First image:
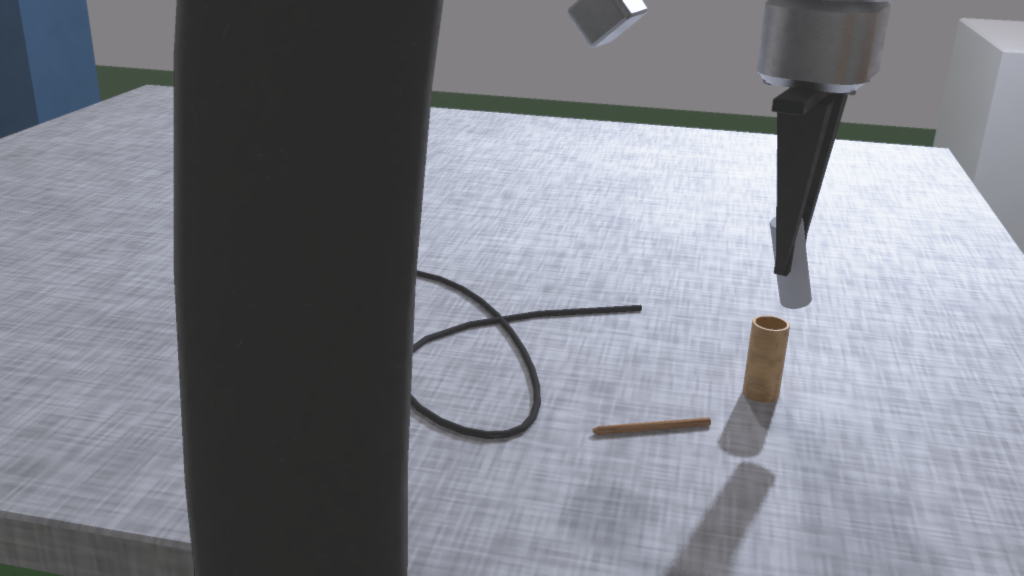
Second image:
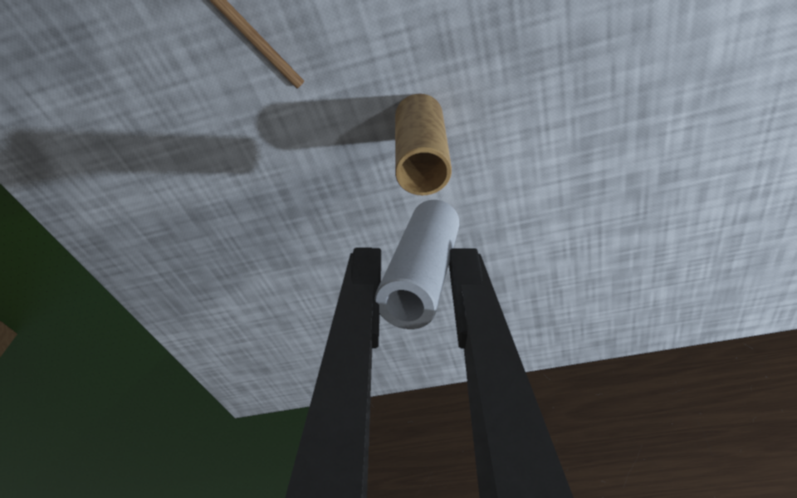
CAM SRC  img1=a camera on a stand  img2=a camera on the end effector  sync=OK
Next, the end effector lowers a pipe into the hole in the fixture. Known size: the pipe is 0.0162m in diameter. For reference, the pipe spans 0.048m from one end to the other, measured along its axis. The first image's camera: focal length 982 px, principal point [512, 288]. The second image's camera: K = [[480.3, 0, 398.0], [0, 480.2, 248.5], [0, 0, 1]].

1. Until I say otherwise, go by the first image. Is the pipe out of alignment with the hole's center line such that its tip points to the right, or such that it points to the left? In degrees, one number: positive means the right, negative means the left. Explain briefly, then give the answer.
Tip at [795, 300]
10 mm back along its center line: [793, 284]
If it were straight, that would be at [798, 282]
The difference has a component of 4.5 px to the left
At about 2.0 px/mm, that's 4.5 / 2.0 = 2.2 mm
Its back end leans asin(2.2 / 10) = 13° that way, so its tip points to the right
Final answer: 13
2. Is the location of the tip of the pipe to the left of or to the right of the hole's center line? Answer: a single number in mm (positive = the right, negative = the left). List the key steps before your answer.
Tip at [795, 300], hole at [771, 322]
Gap along the axis ≈ 14.2 mm
Pushed straight in, it lands at [792, 324]
Its miss has a component of 20.9 px to the right
Scale that way ≈ 1.96 px/mm
Offset = 20.9 / 1.96 = 10.7 mm
Final answer: 10.7
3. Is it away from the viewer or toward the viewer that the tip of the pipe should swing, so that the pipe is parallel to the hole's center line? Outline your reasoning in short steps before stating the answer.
If it were straight, the pipe would be seen about 67° from end-on
It's seen about 56° from end-on
Its back end leans 67 - 56 = 11° toward the viewer, so its tip points away from the viewer
Final answer: toward
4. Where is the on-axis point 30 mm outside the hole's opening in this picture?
[778, 270]
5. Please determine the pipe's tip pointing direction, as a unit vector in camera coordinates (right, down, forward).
[0.24, 0.83, 0.50]
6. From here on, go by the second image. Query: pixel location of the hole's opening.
[423, 173]
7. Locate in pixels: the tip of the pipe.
[435, 221]
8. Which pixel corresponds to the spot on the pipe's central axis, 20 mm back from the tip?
[424, 251]
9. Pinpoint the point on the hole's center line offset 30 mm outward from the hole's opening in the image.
[427, 227]
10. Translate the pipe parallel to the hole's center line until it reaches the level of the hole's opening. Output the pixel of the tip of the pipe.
[433, 196]
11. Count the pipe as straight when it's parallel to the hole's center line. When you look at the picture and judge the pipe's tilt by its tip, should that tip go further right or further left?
The tip should go further left.
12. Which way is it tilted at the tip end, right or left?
right
